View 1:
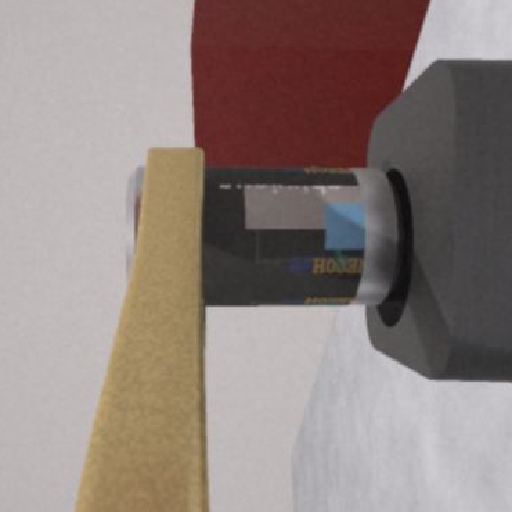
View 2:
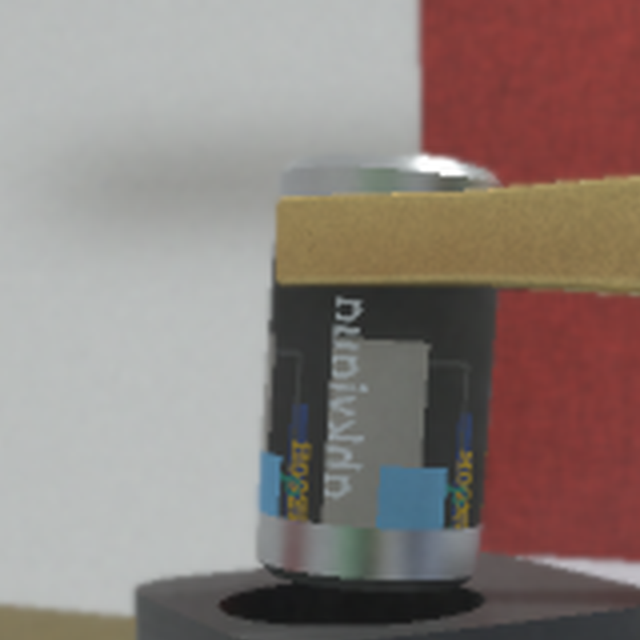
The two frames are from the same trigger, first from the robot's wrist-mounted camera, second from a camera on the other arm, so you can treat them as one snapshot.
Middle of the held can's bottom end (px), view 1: [380, 237]
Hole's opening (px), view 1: [389, 247]
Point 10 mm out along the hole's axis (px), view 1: [348, 247]
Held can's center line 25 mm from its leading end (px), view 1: [279, 236]
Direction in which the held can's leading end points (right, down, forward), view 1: [1.00, 0.00, 0.07]
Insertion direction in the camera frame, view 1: [1.00, 0.02, -0.02]
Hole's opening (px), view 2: [352, 601]
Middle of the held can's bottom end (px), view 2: [365, 576]
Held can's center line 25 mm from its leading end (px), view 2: [376, 408]
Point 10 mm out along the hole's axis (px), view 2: [350, 533]
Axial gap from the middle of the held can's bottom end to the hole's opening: 3 mm
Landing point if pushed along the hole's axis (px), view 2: [366, 596]
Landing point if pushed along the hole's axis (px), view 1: [393, 237]

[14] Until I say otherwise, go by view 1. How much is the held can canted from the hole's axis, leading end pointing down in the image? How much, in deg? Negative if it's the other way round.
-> -1

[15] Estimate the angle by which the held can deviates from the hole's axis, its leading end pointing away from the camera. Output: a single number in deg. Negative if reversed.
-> 5

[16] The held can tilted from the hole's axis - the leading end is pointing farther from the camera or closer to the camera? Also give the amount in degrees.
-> 5° farther

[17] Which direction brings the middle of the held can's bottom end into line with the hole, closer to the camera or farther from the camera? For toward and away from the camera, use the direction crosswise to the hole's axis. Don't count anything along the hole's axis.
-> Farther

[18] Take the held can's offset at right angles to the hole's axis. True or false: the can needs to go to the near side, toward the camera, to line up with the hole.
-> False

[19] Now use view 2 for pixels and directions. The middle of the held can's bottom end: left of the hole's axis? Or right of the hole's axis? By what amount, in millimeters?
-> 2 mm right

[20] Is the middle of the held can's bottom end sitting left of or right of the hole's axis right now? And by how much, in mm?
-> 2 mm right
